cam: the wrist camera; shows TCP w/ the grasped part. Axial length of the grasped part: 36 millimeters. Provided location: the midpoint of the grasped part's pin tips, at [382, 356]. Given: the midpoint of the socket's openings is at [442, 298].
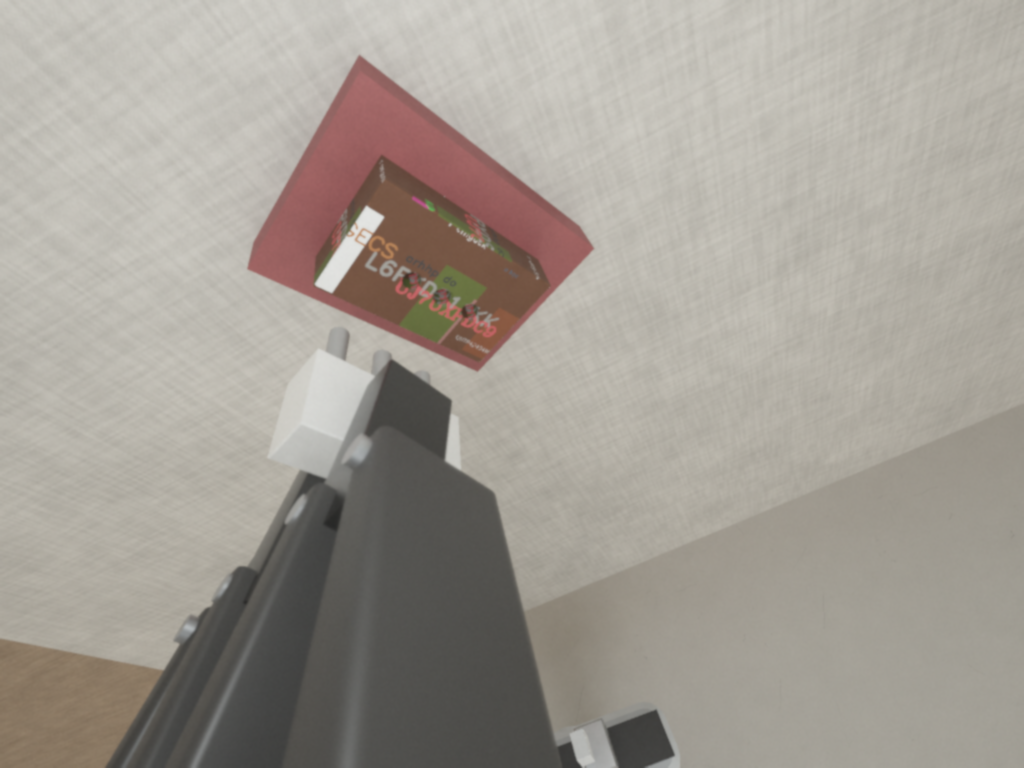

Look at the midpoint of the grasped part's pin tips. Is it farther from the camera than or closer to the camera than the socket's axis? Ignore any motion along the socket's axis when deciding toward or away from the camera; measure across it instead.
closer
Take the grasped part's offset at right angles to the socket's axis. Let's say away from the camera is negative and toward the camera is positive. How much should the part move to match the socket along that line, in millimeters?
-14.9 mm
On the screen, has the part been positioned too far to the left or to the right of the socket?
It has been positioned too far to the left.
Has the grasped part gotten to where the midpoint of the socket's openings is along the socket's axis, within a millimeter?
no
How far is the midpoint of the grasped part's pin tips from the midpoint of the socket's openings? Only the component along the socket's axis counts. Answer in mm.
42.1 mm
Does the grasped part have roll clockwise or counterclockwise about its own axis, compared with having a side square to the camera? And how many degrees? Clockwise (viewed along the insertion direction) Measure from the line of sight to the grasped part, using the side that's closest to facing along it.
clockwise, 29°
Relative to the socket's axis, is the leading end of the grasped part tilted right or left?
right
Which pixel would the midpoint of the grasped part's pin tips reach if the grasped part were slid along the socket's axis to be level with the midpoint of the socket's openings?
[375, 266]
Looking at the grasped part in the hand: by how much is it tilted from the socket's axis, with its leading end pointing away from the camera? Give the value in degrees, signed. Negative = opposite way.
0
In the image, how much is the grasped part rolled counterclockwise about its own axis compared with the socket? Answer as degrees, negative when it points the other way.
-2
